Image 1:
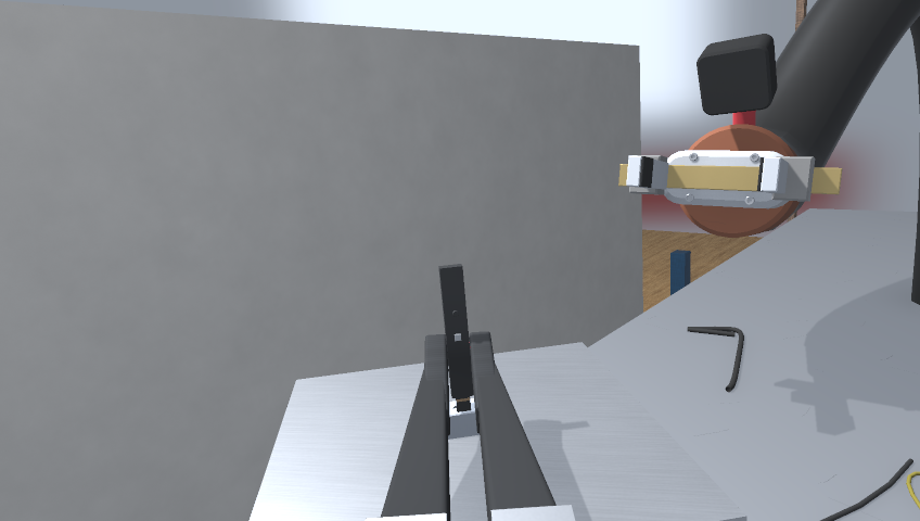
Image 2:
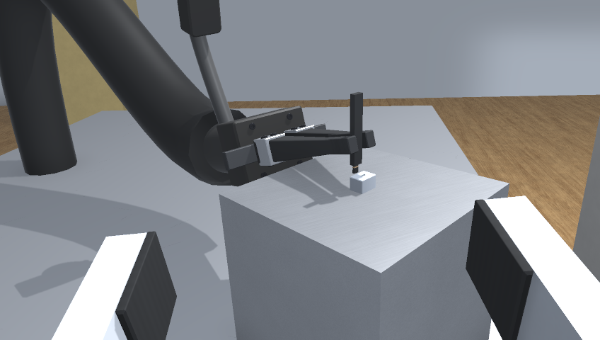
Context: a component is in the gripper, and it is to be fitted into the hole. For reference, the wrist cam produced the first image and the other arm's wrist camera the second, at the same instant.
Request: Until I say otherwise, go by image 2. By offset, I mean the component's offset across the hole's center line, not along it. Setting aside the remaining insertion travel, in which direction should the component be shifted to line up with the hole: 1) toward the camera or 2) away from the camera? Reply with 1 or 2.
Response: 1

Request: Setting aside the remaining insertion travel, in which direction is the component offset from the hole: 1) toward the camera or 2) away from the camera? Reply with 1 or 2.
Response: 2

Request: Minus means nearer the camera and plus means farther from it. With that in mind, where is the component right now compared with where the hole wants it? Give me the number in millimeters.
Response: +2.4 mm

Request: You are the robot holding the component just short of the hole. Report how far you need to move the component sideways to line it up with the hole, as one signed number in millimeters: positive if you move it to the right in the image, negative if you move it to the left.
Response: +4.2 mm

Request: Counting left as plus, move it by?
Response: -4.2 mm
